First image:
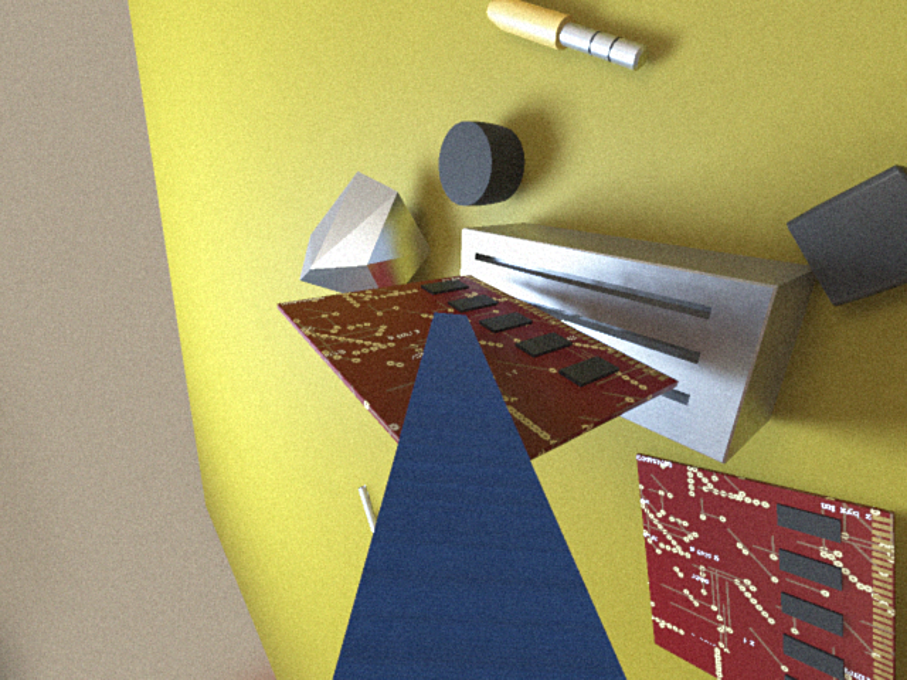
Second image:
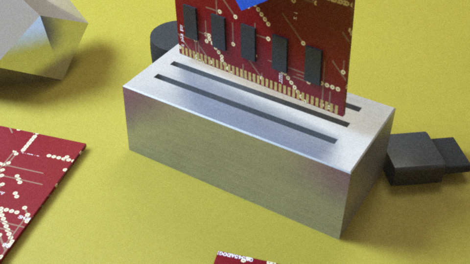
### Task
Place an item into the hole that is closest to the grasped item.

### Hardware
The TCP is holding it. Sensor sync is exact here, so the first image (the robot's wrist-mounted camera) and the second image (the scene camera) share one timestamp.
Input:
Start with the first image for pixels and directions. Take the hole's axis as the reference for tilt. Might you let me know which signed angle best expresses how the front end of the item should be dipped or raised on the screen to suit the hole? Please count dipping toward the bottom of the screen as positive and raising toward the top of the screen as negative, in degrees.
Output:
-2°

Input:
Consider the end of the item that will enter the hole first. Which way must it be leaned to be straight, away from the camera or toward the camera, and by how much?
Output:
Away from the camera, 3°

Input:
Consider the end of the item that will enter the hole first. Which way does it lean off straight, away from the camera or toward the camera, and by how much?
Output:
Toward the camera, 3°

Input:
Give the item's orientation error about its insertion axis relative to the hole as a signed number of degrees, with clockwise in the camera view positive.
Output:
7°

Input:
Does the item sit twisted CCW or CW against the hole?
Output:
It sits twisted 7° CW.

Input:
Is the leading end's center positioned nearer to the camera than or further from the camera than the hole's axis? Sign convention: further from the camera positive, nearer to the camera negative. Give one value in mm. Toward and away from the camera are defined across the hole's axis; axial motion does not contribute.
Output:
0
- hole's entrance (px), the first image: (562, 315)
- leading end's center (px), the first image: (553, 319)
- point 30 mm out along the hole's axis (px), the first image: (490, 337)
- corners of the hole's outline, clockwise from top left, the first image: (473, 283), (699, 352), (696, 364), (473, 291)
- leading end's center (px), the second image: (256, 82)
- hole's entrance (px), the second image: (255, 92)
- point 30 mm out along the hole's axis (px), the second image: (258, 23)
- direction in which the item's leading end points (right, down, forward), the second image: [0.03, 0.80, 0.60]
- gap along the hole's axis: 5 mm
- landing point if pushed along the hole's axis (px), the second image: (255, 92)
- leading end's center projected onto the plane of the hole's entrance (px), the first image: (563, 316)

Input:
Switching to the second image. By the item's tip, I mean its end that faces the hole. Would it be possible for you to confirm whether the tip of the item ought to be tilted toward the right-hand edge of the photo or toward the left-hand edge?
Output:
It ought to be tilted toward the left-hand edge.

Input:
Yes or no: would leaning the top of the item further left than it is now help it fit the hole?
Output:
no
